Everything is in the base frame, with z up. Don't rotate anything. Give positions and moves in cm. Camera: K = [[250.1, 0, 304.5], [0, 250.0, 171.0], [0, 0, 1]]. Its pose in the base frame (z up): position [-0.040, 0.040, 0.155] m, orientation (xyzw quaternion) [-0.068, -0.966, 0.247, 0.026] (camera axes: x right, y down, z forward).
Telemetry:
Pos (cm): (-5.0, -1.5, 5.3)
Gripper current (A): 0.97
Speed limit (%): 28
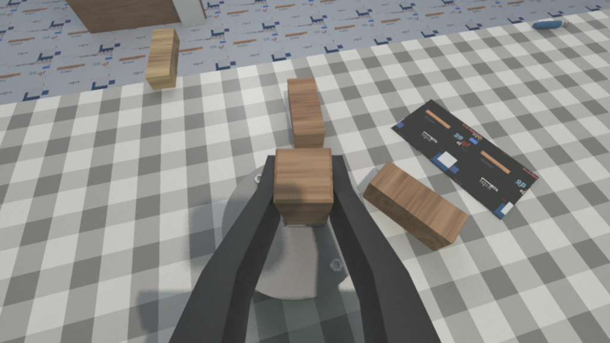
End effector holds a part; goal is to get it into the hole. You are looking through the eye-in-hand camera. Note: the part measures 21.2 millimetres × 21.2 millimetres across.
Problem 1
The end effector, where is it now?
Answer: (-5.0, -1.5, 5.3)

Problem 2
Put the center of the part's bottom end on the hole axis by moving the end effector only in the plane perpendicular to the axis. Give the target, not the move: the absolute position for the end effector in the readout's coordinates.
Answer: (-4.9, -1.5, 5.3)
